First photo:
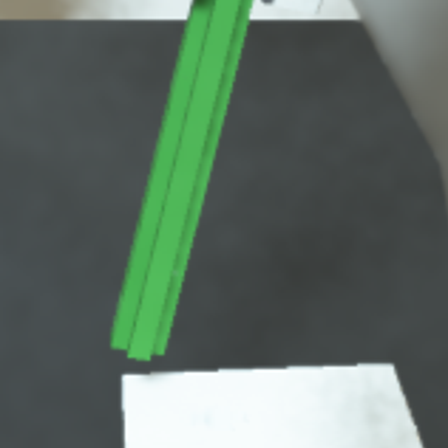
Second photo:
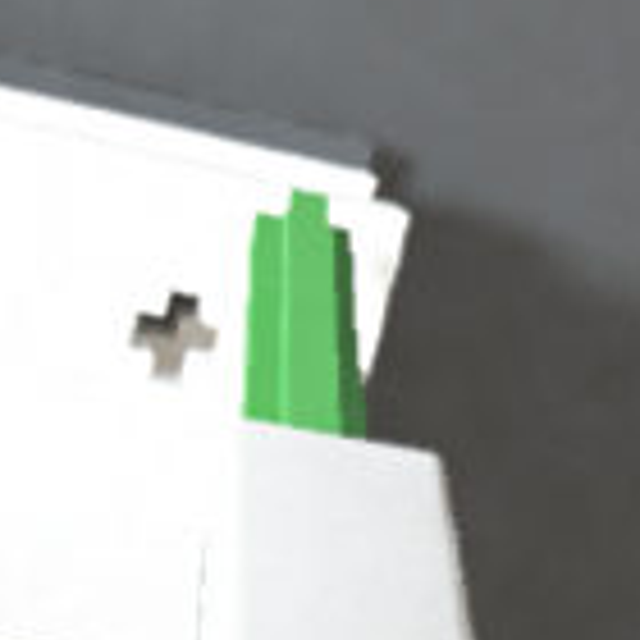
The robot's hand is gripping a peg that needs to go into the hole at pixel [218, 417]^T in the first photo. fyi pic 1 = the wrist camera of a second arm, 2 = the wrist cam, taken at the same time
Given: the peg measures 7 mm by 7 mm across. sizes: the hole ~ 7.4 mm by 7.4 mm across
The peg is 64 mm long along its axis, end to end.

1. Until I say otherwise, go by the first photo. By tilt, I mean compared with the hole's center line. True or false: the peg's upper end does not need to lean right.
true
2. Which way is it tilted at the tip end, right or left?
left
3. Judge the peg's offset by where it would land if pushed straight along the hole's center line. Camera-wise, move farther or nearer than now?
Nearer
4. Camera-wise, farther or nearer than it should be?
Farther
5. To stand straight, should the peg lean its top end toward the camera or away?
away
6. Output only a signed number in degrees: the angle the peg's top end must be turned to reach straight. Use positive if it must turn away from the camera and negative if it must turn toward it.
2
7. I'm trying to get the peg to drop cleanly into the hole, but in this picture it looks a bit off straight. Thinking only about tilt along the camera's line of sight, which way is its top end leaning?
Toward the camera
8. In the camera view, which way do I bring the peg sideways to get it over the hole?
To the right
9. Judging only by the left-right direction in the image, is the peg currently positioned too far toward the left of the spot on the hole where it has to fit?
Yes
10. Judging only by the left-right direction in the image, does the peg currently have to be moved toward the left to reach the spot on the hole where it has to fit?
No
